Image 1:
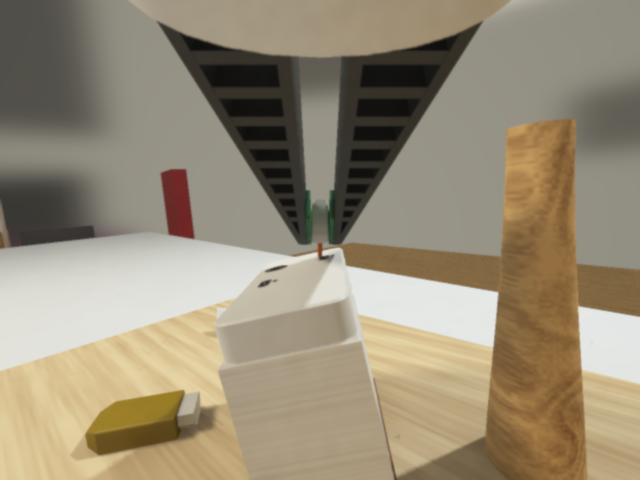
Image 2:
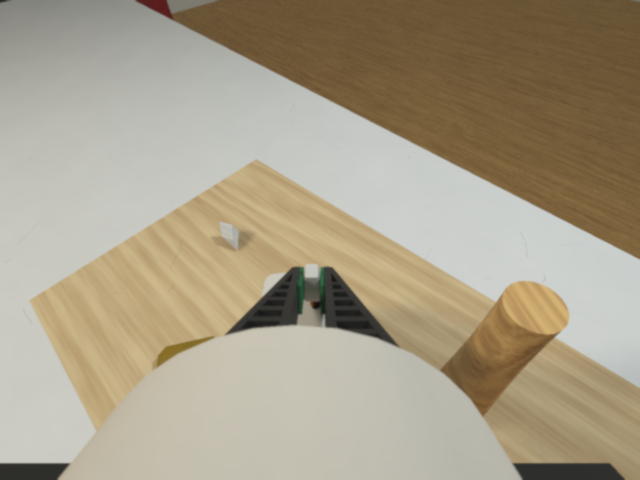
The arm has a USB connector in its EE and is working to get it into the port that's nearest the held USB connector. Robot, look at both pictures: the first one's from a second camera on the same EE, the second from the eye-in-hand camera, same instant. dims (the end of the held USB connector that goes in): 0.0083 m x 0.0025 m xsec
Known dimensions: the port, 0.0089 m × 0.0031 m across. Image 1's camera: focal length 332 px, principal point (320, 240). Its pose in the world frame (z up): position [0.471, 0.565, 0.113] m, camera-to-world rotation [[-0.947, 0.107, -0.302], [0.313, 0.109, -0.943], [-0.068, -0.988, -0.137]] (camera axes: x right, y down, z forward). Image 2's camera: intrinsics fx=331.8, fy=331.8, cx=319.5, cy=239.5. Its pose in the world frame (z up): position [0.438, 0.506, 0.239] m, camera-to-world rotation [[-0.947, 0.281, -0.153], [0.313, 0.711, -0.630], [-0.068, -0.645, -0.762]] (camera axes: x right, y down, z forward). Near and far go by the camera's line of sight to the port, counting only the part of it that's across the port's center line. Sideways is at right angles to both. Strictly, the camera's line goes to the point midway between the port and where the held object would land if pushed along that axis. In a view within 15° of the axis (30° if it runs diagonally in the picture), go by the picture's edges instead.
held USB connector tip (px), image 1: (320, 255)
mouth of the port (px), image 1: (323, 257)
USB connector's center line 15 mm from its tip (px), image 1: (320, 224)
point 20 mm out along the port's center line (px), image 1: (314, 216)
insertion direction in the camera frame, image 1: [0.23, 0.96, 0.13]
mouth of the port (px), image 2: (316, 300)
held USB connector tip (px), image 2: (312, 299)
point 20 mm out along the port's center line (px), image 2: (306, 280)
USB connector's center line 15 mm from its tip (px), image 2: (312, 284)
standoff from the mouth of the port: 1.3 mm
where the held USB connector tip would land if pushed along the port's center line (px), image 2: (313, 301)
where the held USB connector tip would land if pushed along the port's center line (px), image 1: (320, 258)
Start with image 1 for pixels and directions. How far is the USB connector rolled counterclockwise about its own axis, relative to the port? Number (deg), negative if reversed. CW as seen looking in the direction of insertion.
2
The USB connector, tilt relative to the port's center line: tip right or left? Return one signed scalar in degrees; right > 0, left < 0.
-13
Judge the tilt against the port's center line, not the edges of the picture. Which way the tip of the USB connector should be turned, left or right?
It should be turned to the right.
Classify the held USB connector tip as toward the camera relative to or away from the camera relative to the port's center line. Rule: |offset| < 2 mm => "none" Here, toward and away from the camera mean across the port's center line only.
none
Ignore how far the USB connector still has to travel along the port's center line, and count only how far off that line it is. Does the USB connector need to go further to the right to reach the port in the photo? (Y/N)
Y
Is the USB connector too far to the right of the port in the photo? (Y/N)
N
